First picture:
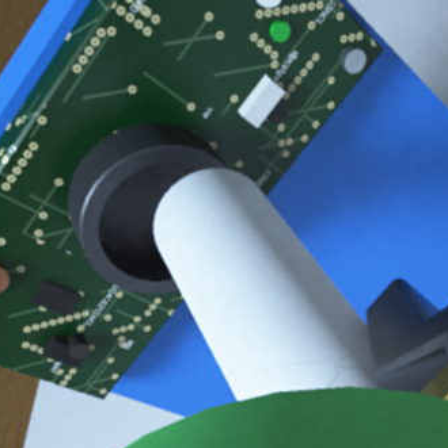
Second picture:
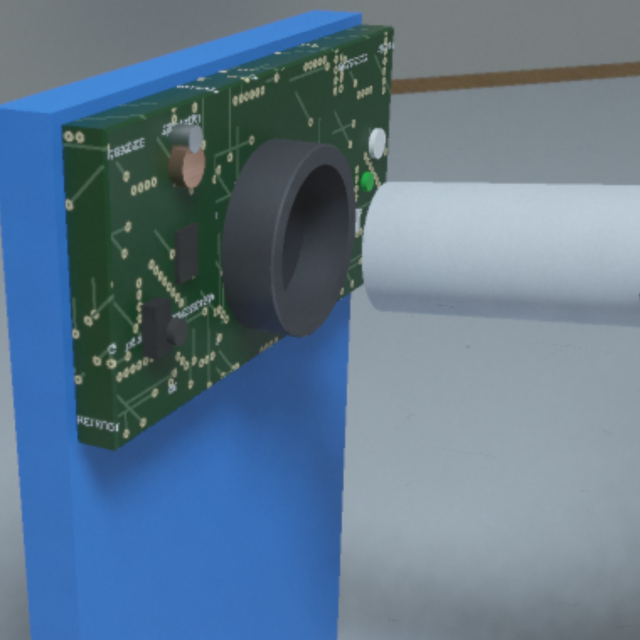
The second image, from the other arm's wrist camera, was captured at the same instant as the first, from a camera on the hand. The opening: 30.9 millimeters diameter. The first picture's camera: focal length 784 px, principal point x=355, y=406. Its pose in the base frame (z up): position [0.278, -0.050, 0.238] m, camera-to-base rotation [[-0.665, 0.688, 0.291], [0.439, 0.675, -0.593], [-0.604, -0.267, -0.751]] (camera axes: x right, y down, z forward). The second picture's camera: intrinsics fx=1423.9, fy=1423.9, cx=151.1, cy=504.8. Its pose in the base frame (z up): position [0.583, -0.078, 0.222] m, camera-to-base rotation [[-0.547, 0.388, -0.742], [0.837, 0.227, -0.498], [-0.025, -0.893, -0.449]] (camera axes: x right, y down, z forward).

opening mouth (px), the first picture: x=166, y=225
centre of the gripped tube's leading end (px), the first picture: x=212, y=224
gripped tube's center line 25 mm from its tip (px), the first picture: x=249, y=281
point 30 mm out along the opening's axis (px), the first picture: x=211, y=299
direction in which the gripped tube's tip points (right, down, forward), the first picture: [-0.42, -0.61, 0.67]
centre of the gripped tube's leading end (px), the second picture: x=386, y=247
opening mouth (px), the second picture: x=316, y=242
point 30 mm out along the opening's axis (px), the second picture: x=458, y=262
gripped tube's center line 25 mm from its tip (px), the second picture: x=507, y=251
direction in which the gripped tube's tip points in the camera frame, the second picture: [-0.86, -0.13, 0.50]
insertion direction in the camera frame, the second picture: [-0.85, -0.22, 0.48]
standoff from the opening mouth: 11 mm
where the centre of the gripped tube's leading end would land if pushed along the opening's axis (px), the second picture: x=335, y=239
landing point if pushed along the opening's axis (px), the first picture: x=195, y=198
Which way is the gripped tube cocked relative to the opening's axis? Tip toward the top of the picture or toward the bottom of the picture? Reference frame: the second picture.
down
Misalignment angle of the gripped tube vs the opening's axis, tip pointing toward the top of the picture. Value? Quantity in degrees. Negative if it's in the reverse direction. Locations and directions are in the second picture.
-5.3
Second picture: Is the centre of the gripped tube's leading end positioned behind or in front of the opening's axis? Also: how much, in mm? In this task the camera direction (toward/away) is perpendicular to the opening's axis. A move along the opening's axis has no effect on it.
behind, 9 mm
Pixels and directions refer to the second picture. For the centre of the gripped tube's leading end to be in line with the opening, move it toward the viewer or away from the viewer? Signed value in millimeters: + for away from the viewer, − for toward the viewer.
-9
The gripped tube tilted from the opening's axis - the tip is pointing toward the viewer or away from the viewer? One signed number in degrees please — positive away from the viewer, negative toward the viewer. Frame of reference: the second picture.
+0.2
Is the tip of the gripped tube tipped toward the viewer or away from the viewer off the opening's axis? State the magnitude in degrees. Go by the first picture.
away, 5.2°
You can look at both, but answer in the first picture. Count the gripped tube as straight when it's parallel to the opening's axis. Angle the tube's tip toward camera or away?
toward
